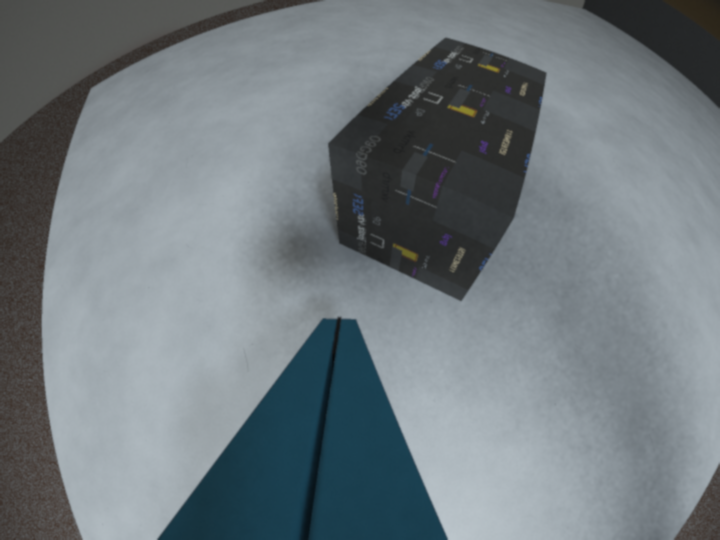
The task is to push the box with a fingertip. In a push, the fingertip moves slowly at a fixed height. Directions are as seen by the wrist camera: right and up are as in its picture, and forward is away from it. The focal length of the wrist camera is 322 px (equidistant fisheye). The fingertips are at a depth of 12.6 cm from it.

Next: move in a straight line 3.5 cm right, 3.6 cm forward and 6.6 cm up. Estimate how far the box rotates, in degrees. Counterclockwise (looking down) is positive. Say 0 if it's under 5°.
0

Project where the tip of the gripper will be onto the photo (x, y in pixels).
(413, 192)

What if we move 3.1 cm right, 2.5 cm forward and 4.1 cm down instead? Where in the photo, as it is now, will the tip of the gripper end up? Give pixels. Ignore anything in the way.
(405, 403)

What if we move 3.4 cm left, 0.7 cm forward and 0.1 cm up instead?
(262, 328)
